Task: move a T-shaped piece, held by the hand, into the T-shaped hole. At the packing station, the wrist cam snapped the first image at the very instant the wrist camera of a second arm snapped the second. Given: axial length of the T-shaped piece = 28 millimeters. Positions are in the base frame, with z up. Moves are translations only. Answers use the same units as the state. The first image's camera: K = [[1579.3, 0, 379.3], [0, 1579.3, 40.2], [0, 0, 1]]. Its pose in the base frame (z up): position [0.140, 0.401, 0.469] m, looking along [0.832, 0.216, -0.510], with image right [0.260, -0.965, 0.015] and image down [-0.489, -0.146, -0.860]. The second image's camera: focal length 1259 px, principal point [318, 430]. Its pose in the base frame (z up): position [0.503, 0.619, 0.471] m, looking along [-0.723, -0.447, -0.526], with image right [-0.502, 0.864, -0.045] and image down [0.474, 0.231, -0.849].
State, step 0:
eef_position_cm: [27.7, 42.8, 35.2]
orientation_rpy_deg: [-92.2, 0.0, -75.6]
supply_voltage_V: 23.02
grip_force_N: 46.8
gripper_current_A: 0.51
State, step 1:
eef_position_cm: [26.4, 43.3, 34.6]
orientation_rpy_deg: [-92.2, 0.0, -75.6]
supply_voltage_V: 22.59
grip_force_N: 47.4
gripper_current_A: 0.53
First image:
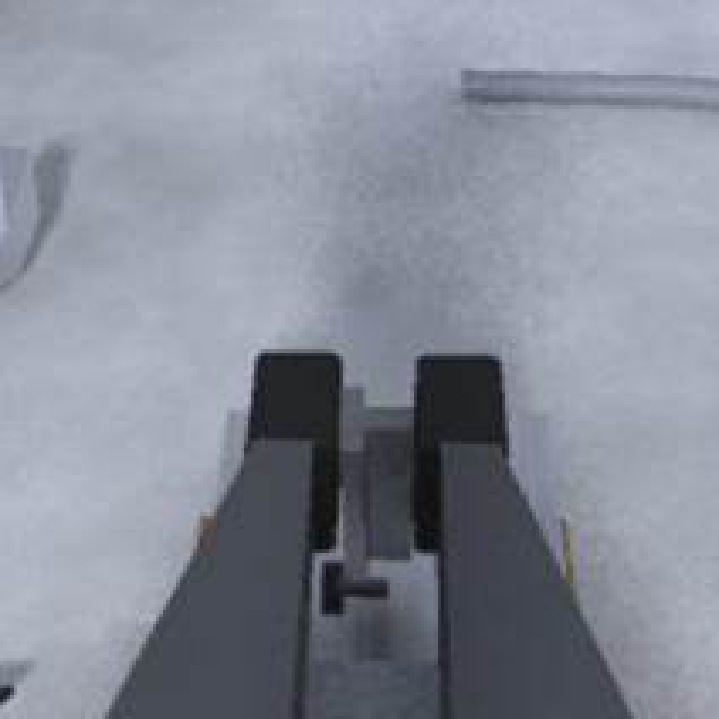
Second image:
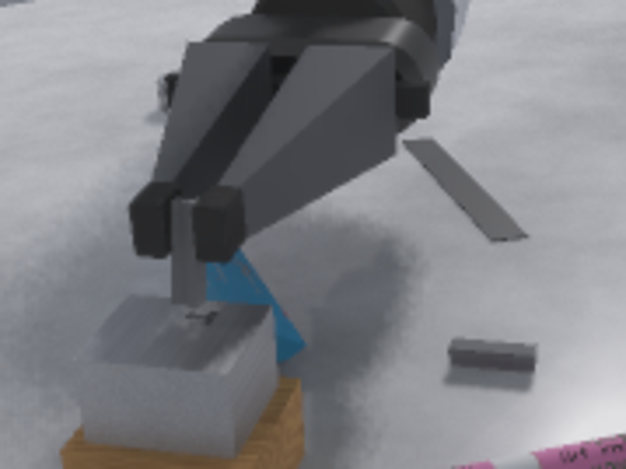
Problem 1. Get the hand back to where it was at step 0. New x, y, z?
[27.7, 42.8, 35.2]
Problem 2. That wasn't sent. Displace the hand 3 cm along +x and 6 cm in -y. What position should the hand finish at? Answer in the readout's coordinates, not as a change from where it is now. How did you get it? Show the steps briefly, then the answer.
Now at [26.4, 43.3, 34.6]
Move by [3.0, -6.0, 0.0]
x: 26.4 + 3.0 = 29.4
y: 43.3 - 6.0 = 37.3
z: 34.6 + 0.0 = 34.6
=> [29.4, 37.3, 34.6]
